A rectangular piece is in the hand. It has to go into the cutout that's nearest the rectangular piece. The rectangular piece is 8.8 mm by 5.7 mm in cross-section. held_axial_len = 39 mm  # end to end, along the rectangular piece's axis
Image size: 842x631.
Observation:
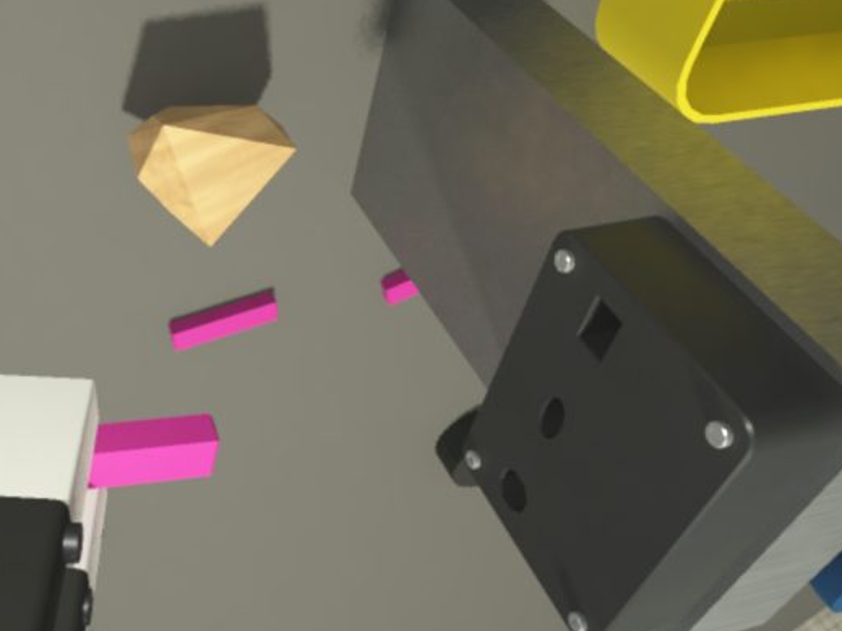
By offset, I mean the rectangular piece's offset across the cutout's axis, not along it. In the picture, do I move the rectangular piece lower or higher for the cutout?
Move it higher in the picture.

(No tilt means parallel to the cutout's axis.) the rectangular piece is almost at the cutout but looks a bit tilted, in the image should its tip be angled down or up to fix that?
its tip should be angled up.

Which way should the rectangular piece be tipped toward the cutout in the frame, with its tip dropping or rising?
rising

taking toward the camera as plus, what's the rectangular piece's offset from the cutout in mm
+2.1 mm

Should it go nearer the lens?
No
